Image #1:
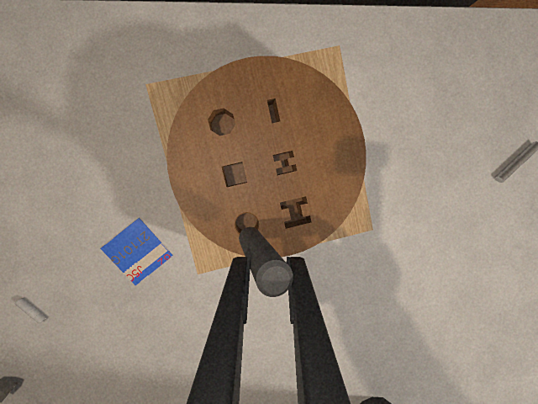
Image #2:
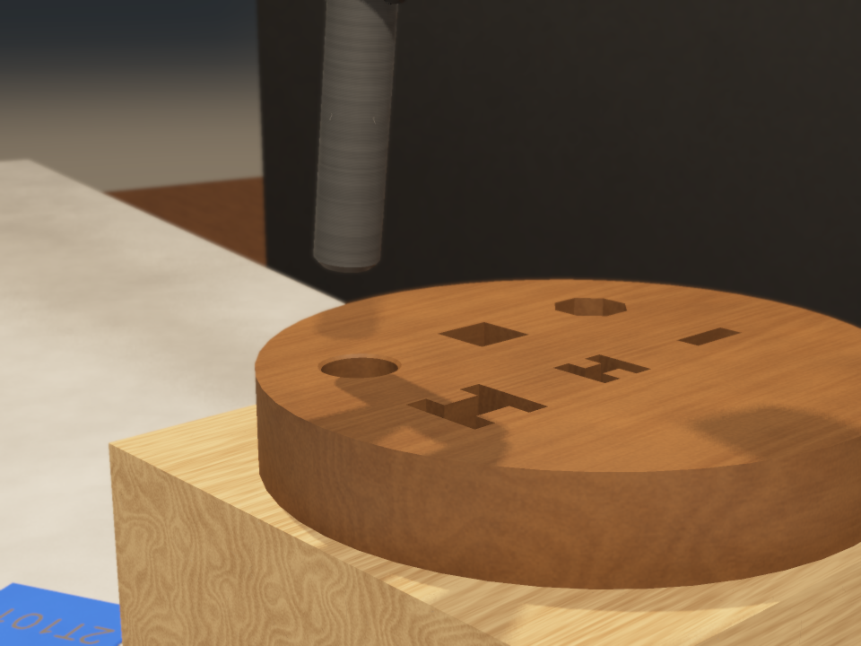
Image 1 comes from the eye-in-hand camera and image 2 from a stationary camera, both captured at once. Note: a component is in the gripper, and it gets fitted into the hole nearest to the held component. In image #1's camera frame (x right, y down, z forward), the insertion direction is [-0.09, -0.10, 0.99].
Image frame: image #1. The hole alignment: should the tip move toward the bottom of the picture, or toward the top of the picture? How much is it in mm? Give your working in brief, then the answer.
Tip at (249, 237), hole at (246, 224)
Gap along the axis ≈ 26.2 mm
Pushed straight in, it lands at (249, 229)
Its miss has a component of 4.7 px toward the bottom of the picture
Scale that way ≈ 1.2 px/mm
Offset = 4.7 / 1.2 = 3.9 mm
Final answer: 3.9 mm up

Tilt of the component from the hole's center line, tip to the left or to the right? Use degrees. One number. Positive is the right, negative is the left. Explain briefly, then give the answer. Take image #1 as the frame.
Tip at (249, 237)
50 mm back along its center line: (262, 257)
If it were straight, that would be at (251, 261)
The difference has a component of 10.6 px to the right
At about 1.89 px/mm, that's 10.6 / 1.89 = 5.6 mm
Its rear end leans asin(5.6 / 50) = 6° that way, so its tip points to the left
Final answer: -6

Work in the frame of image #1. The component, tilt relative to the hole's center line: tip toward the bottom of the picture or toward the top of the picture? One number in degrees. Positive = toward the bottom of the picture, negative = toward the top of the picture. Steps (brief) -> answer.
Tip at (249, 237)
50 mm back along its center line: (262, 257)
If it were straight, that would be at (251, 261)
The difference has a component of 3.1 px toward the top of the picture
At about 1.83 px/mm, that's 3.1 / 1.83 = 1.7 mm
Its rear end leans asin(1.7 / 50) = 2° that way, so its tip points toward the bottom of the picture
Final answer: +2

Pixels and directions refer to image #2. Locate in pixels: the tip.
(346, 264)

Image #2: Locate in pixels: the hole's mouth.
(359, 365)

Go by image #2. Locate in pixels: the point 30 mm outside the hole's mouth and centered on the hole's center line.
(357, 246)

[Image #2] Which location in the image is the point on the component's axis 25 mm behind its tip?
(352, 162)

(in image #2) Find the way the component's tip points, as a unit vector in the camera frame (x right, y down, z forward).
[-0.08, 0.94, 0.34]

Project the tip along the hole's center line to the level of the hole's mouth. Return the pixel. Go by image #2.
(348, 369)
